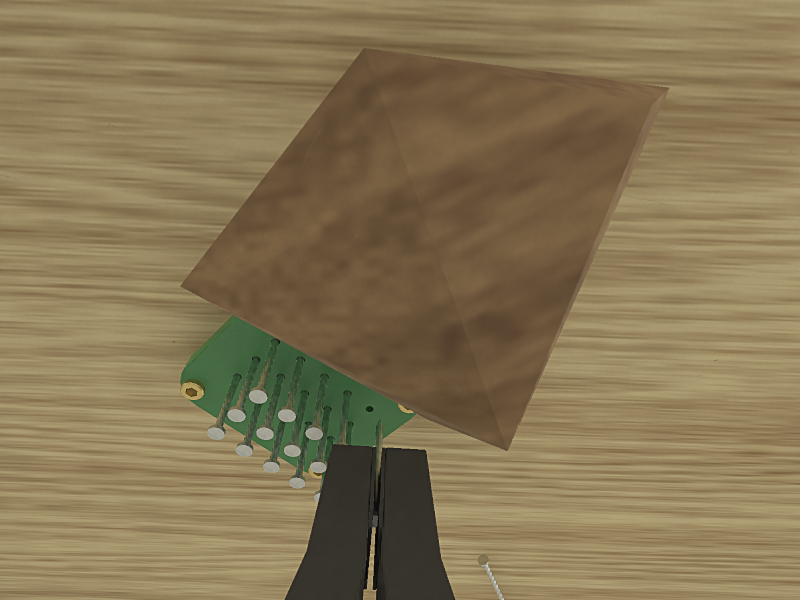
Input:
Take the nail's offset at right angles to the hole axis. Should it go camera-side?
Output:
No.
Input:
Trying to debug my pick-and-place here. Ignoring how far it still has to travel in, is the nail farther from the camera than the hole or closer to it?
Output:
Closer
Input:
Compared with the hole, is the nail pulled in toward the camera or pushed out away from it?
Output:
Pulled in
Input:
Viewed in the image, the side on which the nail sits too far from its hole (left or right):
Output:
Right
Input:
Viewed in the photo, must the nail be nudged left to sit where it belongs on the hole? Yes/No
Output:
Yes
